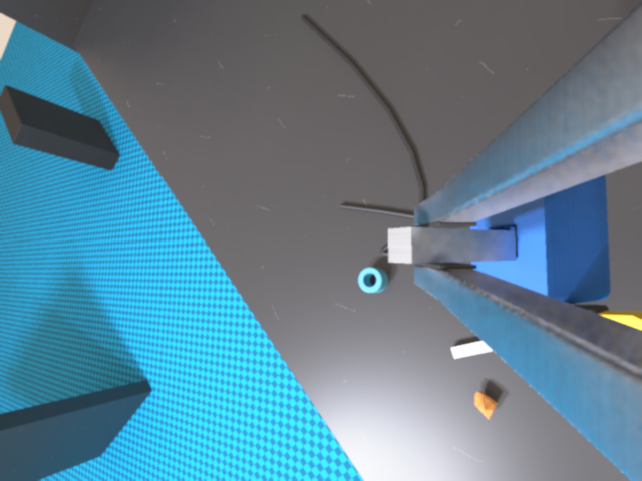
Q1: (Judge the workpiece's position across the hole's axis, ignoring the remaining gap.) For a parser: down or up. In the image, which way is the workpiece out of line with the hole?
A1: down

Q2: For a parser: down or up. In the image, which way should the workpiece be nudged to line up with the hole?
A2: up
